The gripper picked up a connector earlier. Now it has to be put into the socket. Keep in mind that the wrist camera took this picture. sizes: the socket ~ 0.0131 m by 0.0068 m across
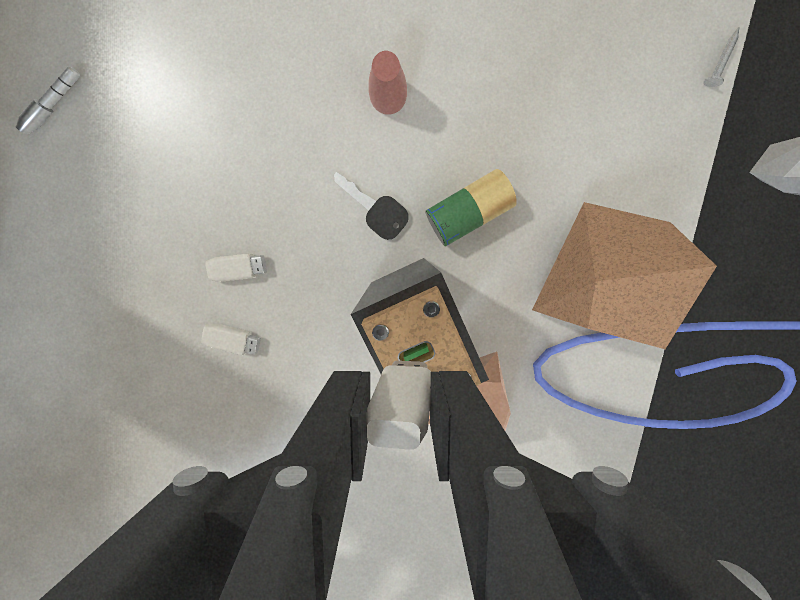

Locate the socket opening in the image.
[416, 355]
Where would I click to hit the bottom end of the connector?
[409, 369]
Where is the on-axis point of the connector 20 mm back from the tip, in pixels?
[402, 399]
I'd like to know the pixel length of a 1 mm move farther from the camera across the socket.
2.5
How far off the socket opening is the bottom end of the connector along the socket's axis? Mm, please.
10.5 mm
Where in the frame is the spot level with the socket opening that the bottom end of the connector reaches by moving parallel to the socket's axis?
[409, 358]
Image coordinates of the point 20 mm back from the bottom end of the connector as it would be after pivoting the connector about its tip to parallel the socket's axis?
[411, 394]
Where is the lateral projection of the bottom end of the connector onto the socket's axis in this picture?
[417, 365]
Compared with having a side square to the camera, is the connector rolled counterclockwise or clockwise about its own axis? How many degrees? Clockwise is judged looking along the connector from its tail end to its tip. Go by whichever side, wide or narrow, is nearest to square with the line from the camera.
12.9 degrees counterclockwise
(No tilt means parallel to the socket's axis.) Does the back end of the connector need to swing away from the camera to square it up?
No
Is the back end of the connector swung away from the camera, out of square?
Yes
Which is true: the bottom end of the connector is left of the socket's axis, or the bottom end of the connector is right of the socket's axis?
left
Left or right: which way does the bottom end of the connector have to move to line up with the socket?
right
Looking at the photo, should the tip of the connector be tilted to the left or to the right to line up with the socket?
To the left.
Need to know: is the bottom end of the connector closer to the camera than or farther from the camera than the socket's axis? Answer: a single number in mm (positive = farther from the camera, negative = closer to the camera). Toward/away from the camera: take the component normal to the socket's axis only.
1.0
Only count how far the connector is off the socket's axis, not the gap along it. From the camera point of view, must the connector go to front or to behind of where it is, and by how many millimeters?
To front, 1.0 mm
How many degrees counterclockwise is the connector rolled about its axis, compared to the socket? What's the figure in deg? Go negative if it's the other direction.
-25.0
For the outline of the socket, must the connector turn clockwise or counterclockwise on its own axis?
counterclockwise
